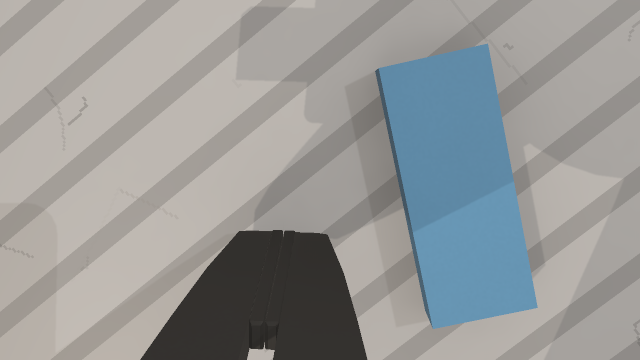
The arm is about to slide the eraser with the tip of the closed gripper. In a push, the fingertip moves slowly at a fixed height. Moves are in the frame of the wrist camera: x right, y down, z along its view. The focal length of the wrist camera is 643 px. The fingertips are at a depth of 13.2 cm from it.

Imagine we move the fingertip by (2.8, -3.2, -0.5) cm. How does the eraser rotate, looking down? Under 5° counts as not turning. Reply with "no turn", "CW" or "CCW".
CW

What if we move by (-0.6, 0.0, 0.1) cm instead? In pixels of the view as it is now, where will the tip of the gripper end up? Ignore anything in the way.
(254, 239)

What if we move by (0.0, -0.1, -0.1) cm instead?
(283, 237)
